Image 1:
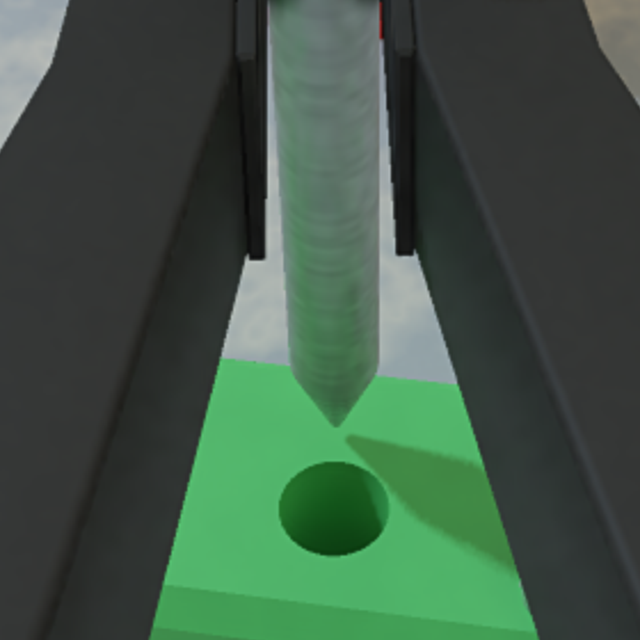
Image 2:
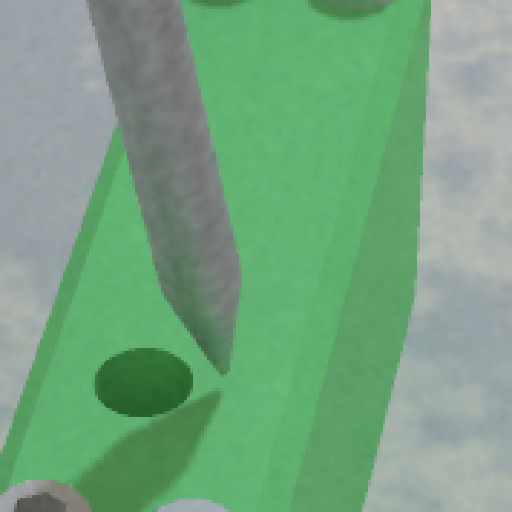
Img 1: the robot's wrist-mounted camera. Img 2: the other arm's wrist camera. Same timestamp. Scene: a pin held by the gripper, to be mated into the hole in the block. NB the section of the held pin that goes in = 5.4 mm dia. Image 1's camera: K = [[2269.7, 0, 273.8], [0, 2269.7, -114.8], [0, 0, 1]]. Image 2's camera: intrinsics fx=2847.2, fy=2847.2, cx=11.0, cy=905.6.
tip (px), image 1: (336, 421)
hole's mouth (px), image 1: (333, 508)
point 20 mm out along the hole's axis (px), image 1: (324, 297)
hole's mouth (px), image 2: (143, 382)
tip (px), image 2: (223, 371)
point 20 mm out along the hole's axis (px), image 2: (132, 144)
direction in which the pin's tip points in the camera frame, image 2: [0.23, 0.58, 0.78]
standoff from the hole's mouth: 1 mm
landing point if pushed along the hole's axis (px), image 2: (223, 385)
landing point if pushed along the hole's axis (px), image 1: (336, 433)

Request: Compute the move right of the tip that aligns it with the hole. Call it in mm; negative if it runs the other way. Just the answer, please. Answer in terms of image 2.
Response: -5

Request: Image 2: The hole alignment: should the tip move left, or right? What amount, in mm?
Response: left, 5 mm

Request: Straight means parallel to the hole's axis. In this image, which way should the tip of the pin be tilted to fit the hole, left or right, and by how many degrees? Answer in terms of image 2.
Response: Left, 9 degrees

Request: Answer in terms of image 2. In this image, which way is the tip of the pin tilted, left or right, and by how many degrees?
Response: Right, 9 degrees

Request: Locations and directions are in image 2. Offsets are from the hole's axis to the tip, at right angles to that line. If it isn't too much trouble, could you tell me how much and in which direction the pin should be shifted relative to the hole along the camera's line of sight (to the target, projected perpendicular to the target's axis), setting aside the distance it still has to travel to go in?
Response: 1 mm away from the camera

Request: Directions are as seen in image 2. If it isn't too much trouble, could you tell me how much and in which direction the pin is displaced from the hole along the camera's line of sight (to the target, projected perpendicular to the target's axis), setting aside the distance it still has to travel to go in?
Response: 1 mm toward the camera
